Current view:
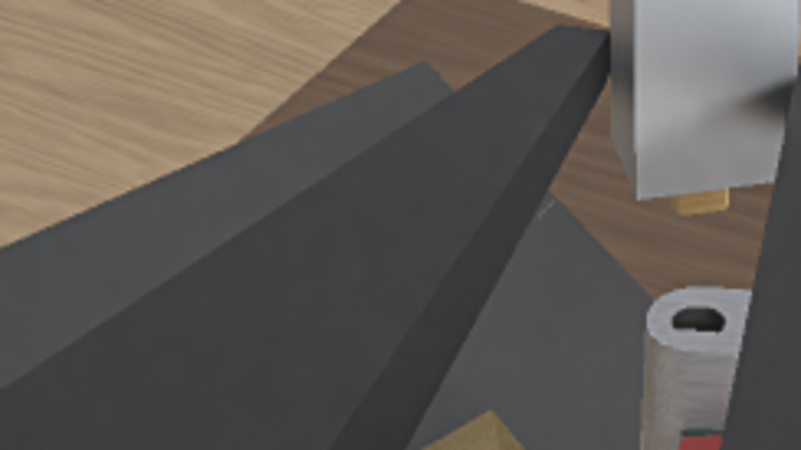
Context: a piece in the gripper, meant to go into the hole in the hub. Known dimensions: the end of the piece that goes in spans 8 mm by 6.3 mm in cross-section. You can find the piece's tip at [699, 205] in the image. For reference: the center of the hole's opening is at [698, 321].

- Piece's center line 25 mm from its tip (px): [700, 40]
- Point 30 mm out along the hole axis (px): [709, 142]
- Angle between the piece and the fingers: 89.0°
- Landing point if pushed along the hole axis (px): [690, 353]
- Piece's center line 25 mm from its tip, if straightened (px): [709, 39]
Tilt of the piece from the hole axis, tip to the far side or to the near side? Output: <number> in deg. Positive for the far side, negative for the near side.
0.3
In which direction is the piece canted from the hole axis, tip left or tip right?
Right
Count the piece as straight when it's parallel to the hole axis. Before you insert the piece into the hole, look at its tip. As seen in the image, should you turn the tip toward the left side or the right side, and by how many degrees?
The left side, 2.7 degrees
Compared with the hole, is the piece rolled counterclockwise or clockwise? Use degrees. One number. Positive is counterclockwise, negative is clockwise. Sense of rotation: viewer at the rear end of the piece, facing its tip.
21.3
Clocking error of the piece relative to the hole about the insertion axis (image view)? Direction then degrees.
CCW 21.3 deg
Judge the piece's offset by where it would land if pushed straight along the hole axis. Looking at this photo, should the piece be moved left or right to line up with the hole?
It should be moved right.
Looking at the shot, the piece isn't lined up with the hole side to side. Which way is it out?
Left
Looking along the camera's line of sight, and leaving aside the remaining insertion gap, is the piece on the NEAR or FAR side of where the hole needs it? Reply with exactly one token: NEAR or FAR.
NEAR
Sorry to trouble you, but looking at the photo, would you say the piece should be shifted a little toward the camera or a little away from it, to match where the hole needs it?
away
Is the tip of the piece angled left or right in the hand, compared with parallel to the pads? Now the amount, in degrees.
Right, 4.1°
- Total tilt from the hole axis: 2.7°
